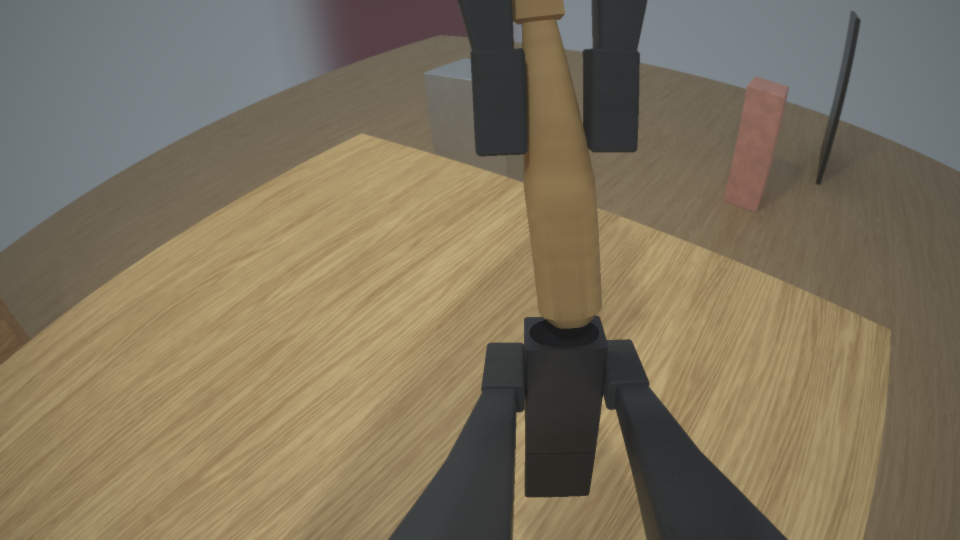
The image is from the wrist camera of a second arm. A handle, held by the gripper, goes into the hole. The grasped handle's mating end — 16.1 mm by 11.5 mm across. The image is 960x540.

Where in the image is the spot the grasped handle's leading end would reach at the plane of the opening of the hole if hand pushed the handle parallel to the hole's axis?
(570, 328)
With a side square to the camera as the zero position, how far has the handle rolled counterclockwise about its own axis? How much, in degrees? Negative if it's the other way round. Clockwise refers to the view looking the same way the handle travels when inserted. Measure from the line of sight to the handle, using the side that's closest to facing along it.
1
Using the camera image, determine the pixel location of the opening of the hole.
(564, 332)
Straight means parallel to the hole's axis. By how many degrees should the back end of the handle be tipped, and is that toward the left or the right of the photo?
5°, toward the right.
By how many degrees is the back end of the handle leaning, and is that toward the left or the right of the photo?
5°, toward the left.
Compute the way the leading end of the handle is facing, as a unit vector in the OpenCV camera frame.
[0.15, 0.89, 0.43]
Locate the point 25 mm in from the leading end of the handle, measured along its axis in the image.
(563, 229)
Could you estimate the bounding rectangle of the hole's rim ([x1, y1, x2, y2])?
[529, 318, 599, 346]
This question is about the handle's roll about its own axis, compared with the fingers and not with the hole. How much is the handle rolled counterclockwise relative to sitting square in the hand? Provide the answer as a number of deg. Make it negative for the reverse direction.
-9
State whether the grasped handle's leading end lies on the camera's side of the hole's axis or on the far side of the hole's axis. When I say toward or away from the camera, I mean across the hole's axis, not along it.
far side
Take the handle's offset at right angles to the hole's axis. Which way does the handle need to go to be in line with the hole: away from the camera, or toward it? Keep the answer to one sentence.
It needs to go toward the camera.
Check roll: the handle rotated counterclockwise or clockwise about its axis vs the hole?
clockwise
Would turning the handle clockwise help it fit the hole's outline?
No.
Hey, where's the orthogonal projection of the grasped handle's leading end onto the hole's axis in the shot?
(564, 324)
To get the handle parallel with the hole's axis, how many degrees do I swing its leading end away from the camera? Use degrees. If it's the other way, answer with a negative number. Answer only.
-2
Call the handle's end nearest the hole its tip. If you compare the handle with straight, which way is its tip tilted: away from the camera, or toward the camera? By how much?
Away from the camera, 2 degrees
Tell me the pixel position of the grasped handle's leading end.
(571, 320)
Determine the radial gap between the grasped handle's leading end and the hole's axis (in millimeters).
2.5
